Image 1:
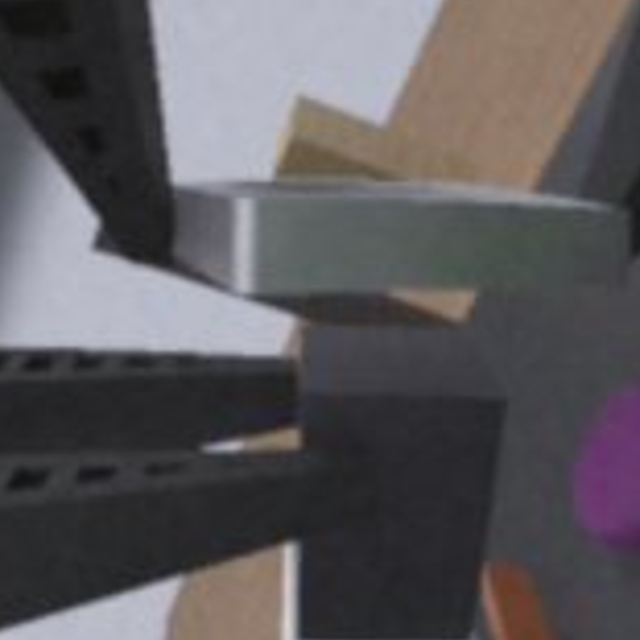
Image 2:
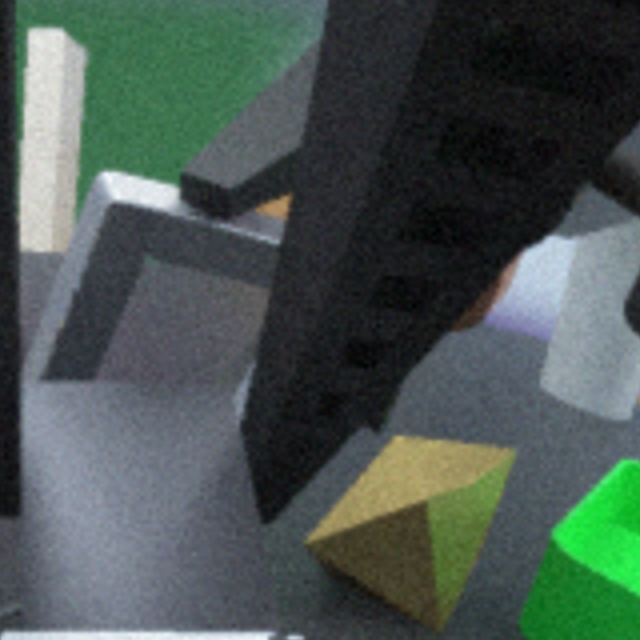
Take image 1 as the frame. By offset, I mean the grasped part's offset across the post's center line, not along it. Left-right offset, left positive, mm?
3.0 mm
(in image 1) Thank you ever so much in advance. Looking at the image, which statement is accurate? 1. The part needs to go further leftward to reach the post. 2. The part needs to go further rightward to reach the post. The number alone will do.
2
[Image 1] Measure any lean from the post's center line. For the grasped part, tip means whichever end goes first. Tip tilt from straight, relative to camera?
8° toward the camera.
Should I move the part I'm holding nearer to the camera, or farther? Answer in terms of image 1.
I should move it farther.
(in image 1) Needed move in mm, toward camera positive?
-10.6 mm
